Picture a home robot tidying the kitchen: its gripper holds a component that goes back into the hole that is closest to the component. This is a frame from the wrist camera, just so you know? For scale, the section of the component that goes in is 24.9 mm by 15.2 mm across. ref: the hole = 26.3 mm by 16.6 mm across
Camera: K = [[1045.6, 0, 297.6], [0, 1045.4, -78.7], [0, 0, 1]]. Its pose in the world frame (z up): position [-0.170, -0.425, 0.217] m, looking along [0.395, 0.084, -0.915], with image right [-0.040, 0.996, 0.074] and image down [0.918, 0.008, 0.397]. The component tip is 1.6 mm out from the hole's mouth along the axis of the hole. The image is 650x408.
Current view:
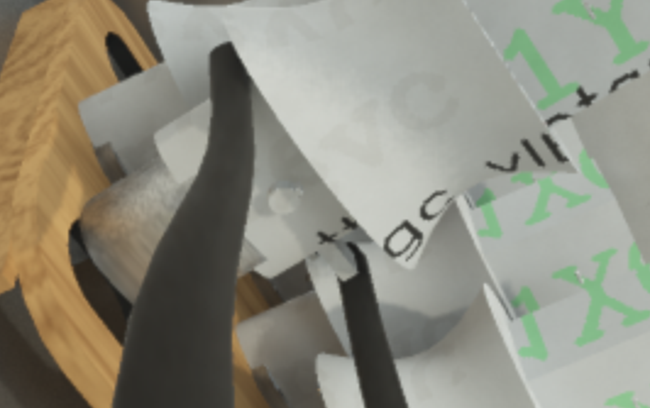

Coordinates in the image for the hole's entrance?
(111, 288)
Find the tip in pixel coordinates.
(124, 262)
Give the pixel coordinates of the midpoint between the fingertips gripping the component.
(291, 158)
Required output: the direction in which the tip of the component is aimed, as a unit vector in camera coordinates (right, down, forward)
[-0.84, 0.53, 0.13]
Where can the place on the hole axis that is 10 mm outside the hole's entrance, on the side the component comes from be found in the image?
(166, 264)
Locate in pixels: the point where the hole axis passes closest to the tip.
(119, 285)
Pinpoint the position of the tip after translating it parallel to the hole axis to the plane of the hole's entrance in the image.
(115, 265)
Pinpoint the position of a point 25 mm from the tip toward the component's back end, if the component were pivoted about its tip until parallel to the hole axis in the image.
(258, 201)
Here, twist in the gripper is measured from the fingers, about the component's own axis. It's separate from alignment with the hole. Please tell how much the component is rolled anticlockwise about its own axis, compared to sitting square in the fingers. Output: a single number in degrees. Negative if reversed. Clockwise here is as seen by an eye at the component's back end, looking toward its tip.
0
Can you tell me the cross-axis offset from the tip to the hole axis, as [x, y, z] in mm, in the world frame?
[-0.4, -0.2, 5.7]
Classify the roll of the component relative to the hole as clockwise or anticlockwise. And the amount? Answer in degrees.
0°
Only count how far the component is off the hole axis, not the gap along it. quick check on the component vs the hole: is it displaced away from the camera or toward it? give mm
away from the camera, 4.9 mm
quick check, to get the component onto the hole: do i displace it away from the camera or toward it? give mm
toward the camera, 4.9 mm
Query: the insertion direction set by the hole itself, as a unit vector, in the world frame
[0.48, -0.88, 0.00]
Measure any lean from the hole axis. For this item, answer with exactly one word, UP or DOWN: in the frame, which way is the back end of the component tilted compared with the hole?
UP
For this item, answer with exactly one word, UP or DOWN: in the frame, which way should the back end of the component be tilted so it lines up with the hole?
DOWN
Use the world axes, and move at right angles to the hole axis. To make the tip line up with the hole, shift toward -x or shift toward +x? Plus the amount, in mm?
0.4 mm -x
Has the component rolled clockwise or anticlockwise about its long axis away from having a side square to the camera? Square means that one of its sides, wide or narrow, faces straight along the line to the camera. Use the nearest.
anticlockwise
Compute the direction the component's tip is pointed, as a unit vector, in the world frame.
[0.58, -0.82, 0.03]
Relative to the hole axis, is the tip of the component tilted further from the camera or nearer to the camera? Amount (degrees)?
3° further
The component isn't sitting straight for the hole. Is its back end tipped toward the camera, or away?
Toward
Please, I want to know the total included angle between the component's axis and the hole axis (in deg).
7
